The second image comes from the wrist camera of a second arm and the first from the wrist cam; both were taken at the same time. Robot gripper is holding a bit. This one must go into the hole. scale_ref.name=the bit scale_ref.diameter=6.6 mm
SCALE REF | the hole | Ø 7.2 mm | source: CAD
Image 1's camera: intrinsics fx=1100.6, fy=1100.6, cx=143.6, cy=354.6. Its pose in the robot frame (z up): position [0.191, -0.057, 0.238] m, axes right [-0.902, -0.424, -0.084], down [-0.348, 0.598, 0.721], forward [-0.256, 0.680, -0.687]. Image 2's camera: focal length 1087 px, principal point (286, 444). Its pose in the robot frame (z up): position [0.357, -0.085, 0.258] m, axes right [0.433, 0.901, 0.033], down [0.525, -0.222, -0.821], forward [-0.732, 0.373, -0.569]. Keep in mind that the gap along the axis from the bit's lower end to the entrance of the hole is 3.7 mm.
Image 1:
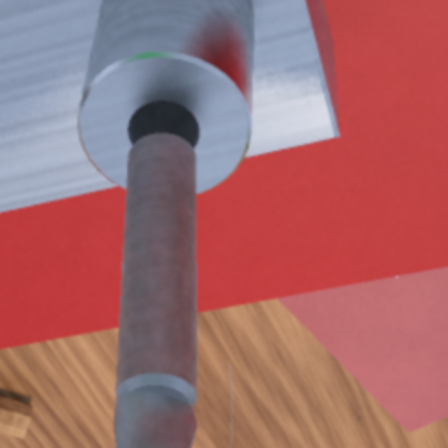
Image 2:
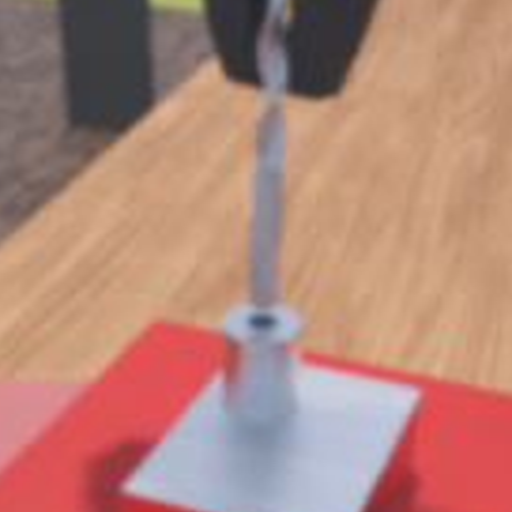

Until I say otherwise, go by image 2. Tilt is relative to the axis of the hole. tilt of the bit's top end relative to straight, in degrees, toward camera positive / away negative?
-7°
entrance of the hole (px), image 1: (163, 131)
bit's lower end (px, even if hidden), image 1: (162, 154)
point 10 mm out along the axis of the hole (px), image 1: (155, 194)
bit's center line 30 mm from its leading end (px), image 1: (155, 409)
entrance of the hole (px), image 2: (262, 321)
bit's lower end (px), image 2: (262, 305)
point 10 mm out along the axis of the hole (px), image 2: (263, 279)
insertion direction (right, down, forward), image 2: [-0.03, 0.82, 0.57]
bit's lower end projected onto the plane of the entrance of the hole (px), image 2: (262, 320)
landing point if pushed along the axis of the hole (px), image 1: (164, 132)
